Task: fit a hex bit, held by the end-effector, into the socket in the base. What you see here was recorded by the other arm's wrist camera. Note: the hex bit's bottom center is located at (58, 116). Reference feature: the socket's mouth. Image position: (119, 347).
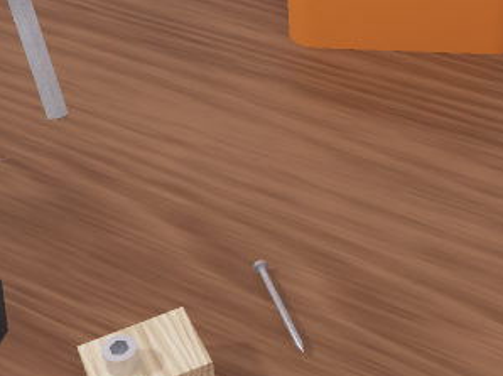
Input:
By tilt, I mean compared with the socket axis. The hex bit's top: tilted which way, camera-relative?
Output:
Away from the camera.
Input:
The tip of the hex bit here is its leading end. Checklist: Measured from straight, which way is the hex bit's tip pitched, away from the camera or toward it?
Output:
The tip is pitched 20° toward the camera.
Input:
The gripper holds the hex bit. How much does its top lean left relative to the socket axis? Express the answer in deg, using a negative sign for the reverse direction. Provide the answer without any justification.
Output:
3
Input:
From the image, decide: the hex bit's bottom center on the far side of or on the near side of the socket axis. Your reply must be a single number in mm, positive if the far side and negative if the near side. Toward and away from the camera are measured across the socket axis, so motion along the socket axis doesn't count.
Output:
2
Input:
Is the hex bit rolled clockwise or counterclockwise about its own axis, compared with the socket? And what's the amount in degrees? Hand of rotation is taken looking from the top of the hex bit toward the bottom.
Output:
Unclear from this view: somewhere between 12° clockwise and 17° counterclockwise. I'd look again from closer, or from another side.
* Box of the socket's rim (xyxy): [109, 340, 128, 354]
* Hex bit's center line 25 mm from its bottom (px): (25, 19)
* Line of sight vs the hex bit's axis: 75°
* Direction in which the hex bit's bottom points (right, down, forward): [0.21, 0.87, 0.44]
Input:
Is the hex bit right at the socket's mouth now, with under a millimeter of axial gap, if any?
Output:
No
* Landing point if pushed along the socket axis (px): (120, 341)
